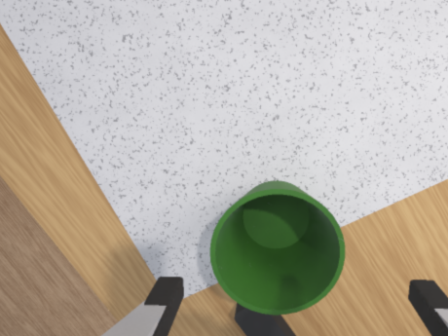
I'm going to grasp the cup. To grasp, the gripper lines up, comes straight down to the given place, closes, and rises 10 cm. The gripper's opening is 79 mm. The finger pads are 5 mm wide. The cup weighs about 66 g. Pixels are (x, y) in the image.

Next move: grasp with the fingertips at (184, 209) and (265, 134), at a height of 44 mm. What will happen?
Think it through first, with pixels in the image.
Way in: clear.
Between the pads: nothing. They close 13 mm to the side of it.
Answer: The fingers miss it, and close on air.
